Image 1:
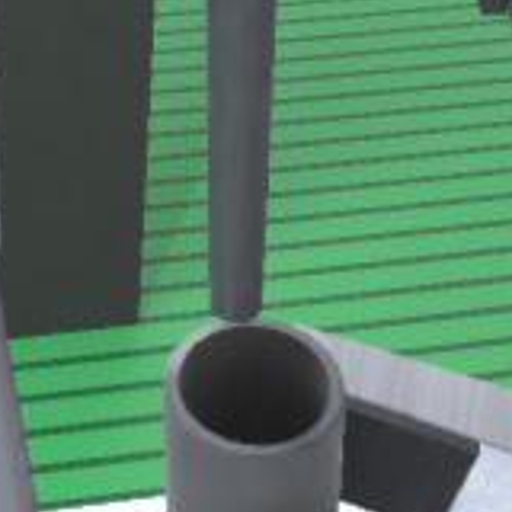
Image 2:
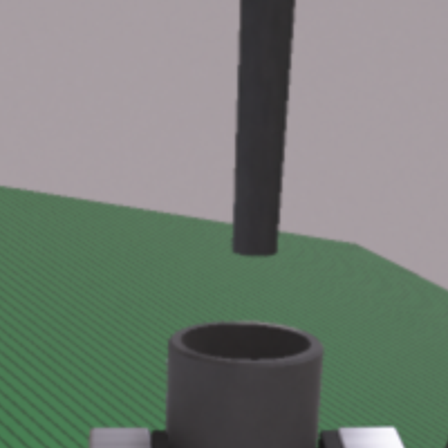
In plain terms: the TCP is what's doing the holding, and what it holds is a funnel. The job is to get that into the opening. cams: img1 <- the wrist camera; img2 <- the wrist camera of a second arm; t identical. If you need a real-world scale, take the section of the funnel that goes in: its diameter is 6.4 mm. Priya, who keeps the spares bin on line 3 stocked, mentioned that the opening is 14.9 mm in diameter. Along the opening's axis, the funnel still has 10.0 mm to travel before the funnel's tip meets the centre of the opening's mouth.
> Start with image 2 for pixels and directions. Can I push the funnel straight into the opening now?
Yes. It's lined up and straight, so slide it straight in.

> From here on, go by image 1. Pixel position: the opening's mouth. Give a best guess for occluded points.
[253, 383]

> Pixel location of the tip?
[235, 303]

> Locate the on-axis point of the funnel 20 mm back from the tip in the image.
[238, 151]

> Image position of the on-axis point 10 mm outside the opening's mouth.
[255, 313]

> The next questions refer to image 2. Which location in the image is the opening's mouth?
[245, 340]

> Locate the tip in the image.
[254, 251]

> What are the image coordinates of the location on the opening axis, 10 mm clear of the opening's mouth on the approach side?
[249, 255]

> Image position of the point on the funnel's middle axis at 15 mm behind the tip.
[261, 118]

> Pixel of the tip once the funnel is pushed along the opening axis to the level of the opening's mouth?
[250, 336]

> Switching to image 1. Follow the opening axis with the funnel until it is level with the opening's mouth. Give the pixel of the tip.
[234, 373]
